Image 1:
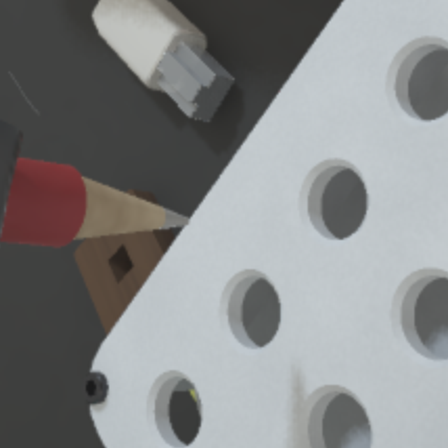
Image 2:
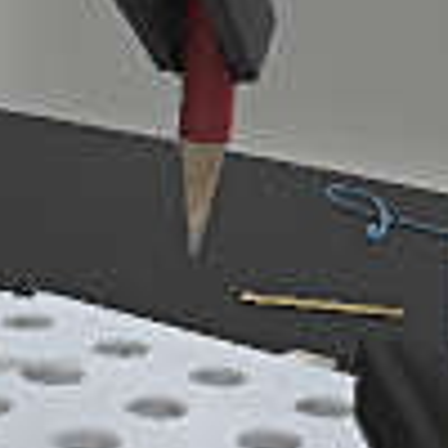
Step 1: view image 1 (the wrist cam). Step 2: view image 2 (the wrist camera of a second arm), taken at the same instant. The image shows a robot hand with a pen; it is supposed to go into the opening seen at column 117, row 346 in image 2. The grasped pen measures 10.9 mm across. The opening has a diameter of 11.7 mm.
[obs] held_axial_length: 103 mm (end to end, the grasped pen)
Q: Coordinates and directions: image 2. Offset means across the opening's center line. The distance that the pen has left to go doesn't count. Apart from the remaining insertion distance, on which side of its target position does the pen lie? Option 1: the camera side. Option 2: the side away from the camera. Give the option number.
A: 1

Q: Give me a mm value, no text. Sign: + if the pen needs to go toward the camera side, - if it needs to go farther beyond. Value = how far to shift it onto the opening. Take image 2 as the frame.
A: -3.9

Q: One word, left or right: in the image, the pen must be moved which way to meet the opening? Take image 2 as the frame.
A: left

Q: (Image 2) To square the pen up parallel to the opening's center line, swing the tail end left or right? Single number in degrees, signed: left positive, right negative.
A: 0
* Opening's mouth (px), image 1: (249, 311)
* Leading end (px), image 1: (187, 221)
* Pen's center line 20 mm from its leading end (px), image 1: (84, 208)
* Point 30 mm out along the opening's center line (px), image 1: (114, 305)
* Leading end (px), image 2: (192, 254)
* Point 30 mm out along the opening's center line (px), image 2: (129, 210)
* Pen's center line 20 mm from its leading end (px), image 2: (202, 159)
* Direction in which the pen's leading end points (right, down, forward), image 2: [-0.06, 0.96, 0.27]
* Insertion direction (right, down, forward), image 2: [-0.06, 0.96, 0.27]
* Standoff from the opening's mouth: 22.8 mm
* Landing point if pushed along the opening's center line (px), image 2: (182, 358)
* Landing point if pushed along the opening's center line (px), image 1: (284, 233)

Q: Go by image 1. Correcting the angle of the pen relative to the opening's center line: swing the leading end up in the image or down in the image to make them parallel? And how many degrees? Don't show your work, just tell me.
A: 0°

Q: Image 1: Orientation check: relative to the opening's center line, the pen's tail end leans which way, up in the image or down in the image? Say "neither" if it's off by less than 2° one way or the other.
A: neither
